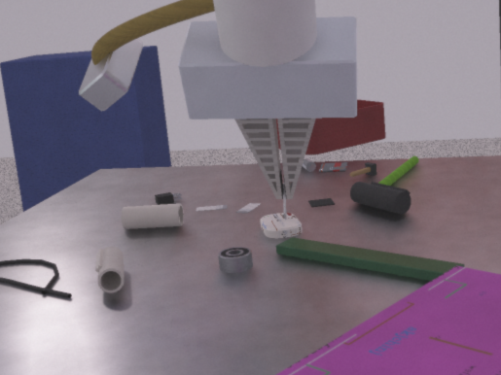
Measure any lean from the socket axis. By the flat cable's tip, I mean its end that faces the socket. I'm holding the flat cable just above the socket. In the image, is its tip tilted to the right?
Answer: No
